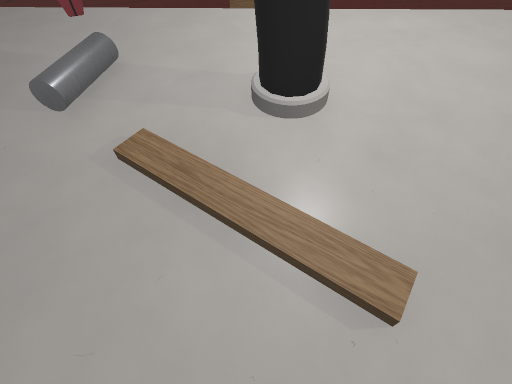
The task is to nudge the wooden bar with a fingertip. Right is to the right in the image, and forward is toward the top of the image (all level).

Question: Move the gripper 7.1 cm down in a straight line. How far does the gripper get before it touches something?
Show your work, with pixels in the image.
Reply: Path of the gripper's tip: (76, 15) to (105, 77)
Height above the table: 7.7 cm to 0.6 cm
After 5.0 cm, a finger hits the solid steel rod at (91, 61).
Answer: About 5.0 cm
